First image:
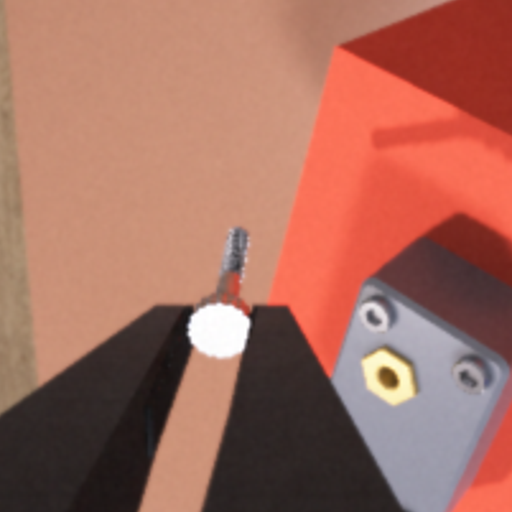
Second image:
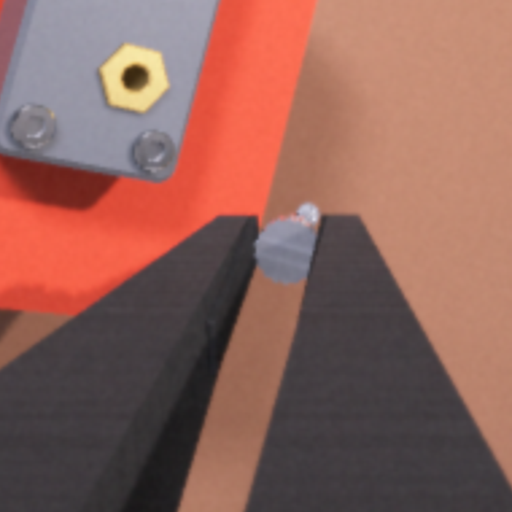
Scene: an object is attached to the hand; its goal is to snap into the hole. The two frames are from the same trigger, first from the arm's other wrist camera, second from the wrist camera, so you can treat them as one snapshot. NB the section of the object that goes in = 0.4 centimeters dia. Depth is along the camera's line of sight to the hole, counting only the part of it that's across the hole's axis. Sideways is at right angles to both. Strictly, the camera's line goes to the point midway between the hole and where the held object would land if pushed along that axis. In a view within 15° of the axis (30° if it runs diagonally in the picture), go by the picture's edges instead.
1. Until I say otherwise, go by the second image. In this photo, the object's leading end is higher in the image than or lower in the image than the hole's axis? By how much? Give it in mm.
lower, 12.7 mm
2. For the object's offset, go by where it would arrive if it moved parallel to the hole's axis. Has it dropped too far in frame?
Yes
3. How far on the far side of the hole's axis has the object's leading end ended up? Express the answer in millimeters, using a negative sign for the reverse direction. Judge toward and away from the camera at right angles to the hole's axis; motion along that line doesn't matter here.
+34.9
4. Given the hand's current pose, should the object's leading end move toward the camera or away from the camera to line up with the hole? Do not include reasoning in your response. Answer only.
toward
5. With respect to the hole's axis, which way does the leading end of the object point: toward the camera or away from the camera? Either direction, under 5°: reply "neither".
away
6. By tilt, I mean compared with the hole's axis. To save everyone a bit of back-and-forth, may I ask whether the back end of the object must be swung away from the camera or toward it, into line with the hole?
Away
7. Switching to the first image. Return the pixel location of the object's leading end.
x=238, y=235
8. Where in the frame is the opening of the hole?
x=387, y=378
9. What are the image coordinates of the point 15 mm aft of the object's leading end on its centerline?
x=229, y=280
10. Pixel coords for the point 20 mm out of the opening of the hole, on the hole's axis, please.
x=327, y=439
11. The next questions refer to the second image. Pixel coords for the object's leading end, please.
x=308, y=214
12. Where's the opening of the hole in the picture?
x=136, y=78
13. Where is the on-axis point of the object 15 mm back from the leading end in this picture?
x=298, y=231
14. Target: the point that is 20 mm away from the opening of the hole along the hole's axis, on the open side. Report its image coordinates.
x=178, y=87
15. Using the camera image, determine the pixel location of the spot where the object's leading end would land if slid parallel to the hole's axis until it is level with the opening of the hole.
x=288, y=206
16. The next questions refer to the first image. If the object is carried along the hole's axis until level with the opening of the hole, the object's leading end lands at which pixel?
x=263, y=220
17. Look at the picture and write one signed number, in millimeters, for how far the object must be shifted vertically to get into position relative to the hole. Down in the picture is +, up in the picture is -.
+37.2 mm
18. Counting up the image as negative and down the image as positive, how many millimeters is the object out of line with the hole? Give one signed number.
-37.2 mm
